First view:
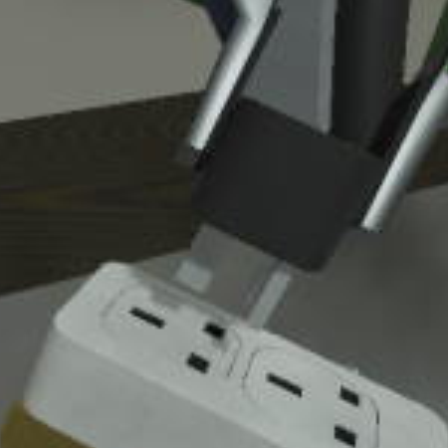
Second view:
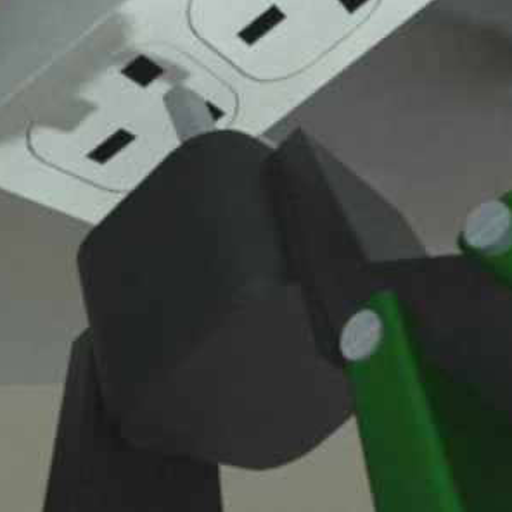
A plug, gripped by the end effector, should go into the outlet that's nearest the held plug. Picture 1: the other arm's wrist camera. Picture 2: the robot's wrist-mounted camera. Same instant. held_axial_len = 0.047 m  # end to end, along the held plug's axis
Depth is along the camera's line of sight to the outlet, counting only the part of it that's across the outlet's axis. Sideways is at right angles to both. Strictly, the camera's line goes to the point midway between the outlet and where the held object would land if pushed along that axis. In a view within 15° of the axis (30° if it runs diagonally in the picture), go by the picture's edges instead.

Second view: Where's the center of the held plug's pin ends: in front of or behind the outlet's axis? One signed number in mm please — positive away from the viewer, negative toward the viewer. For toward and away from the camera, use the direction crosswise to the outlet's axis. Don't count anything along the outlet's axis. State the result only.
-2

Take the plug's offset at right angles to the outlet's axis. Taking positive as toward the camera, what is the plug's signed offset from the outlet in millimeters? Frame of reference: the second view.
+2 mm

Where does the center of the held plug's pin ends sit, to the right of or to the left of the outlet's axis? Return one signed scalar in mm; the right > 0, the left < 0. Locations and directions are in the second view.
6

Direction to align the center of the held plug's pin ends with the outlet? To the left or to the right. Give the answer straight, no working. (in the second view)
left

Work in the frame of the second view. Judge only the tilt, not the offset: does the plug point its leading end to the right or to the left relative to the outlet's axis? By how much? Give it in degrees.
right, 2°

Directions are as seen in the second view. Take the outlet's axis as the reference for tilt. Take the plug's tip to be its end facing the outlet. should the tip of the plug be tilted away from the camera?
no

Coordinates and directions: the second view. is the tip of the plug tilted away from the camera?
yes

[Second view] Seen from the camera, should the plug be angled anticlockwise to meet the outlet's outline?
No

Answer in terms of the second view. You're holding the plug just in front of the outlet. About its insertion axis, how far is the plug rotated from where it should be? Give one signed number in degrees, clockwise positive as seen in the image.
-6°
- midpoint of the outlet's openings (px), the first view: (173, 329)
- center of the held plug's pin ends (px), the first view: (215, 298)
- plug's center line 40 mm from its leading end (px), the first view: (293, 153)
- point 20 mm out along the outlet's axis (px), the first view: (204, 265)
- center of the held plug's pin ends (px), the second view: (187, 155)
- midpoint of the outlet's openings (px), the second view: (139, 123)
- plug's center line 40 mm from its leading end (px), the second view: (263, 340)
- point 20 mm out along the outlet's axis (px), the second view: (174, 203)
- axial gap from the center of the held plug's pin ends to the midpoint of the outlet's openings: 13 mm
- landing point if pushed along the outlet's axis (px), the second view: (163, 105)
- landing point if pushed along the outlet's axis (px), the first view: (194, 340)

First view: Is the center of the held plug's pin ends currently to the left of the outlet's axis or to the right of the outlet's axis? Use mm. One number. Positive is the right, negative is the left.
6

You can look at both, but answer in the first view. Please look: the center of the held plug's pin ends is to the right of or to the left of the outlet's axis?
right

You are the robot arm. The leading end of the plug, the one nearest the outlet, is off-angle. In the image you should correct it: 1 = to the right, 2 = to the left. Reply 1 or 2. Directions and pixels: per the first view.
1

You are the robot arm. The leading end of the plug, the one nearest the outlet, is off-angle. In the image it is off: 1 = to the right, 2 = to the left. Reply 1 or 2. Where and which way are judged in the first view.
2
